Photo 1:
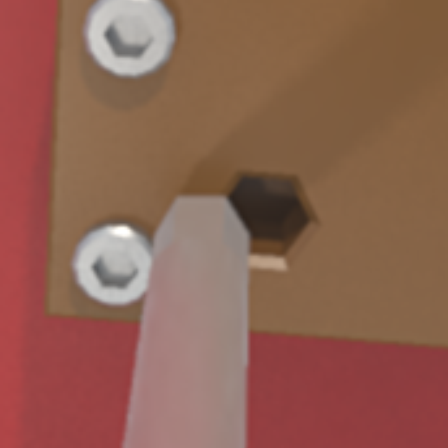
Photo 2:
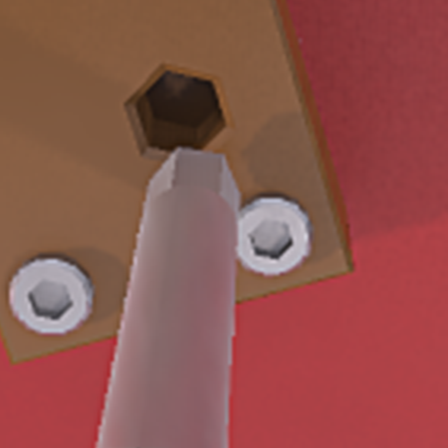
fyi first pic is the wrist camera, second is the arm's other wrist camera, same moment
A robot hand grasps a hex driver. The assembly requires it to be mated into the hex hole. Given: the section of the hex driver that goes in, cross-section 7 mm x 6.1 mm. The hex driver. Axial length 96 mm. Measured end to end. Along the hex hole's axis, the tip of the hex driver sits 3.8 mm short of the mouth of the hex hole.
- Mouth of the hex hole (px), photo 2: [180, 117]
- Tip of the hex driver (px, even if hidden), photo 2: [195, 186]
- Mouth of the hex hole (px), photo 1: [262, 220]
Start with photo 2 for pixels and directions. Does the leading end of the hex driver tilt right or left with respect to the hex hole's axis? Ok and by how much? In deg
Right, 0.5 degrees
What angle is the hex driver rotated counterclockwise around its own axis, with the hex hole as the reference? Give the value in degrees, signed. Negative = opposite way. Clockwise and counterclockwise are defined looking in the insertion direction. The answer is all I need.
5.2
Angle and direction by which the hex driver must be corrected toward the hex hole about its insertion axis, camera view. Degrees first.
5.2° clockwise
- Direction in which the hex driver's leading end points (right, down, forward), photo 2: [-0.03, -0.35, 0.93]
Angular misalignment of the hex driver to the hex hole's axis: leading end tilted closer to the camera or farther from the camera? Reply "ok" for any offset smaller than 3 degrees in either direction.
ok
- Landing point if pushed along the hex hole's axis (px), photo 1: [203, 214]
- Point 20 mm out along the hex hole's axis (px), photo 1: [261, 326]
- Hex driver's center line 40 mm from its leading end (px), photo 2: [166, 413]
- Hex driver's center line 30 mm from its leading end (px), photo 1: [187, 410]
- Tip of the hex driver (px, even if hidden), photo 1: [201, 232]
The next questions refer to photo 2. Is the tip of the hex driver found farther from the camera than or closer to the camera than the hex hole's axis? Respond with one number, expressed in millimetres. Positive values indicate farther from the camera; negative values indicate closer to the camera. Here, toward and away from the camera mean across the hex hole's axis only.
4
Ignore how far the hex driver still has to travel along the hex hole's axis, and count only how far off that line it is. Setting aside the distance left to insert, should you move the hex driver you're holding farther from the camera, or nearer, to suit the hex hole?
Nearer
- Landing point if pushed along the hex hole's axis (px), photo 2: [196, 170]
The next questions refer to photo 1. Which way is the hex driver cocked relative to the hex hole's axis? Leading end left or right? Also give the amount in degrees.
Left, 0.4 degrees
